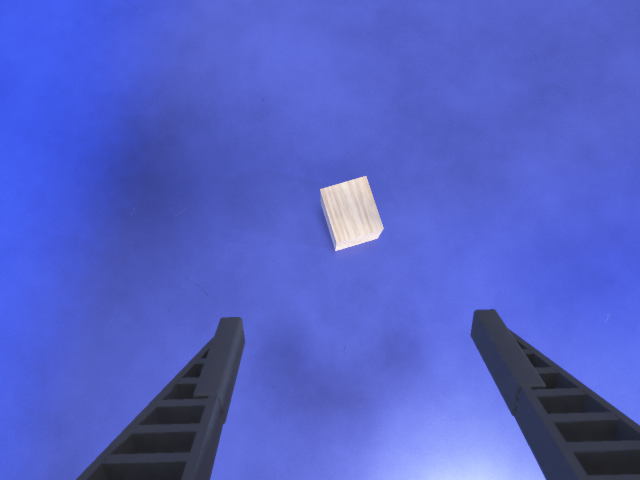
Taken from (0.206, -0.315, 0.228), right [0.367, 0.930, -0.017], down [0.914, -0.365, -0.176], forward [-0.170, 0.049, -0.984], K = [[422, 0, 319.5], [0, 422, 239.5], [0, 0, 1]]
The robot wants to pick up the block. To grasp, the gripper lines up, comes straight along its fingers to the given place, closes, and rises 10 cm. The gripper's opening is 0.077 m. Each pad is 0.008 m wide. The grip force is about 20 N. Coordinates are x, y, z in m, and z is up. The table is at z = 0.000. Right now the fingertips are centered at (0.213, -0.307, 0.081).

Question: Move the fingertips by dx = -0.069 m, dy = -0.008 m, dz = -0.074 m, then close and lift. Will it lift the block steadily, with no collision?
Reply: No.
